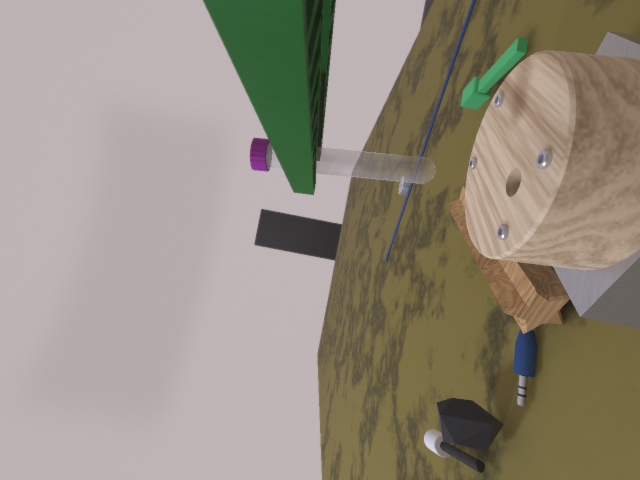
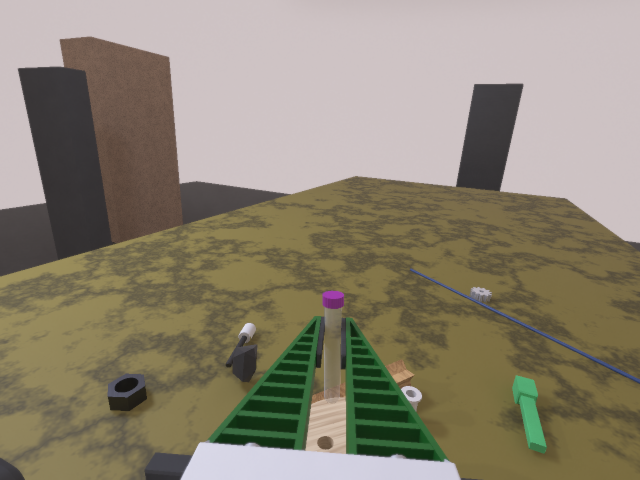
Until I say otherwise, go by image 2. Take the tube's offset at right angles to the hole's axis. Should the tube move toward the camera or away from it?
toward
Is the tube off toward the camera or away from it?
away
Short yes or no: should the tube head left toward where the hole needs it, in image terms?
Yes
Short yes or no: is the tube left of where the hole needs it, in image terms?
No
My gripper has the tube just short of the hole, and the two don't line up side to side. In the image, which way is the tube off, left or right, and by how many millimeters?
Right, 2.7 mm
